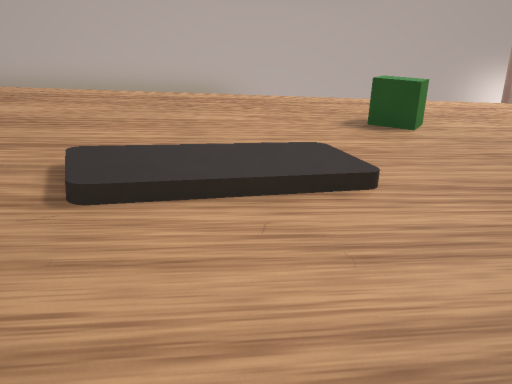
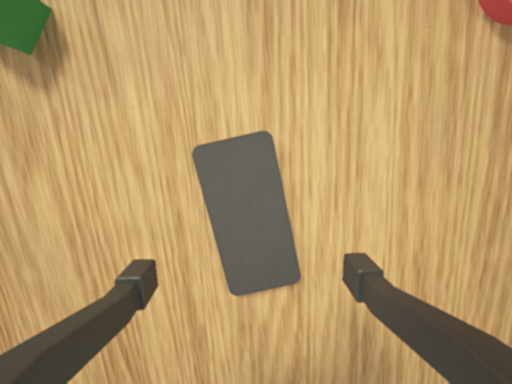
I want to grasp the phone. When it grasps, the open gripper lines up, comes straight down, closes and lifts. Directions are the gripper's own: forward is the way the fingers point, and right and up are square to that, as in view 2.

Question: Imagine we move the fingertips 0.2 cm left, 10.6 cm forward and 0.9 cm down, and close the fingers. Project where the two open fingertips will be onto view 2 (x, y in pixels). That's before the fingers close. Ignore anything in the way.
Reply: [198, 218] and [295, 216]

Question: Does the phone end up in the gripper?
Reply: Yes.
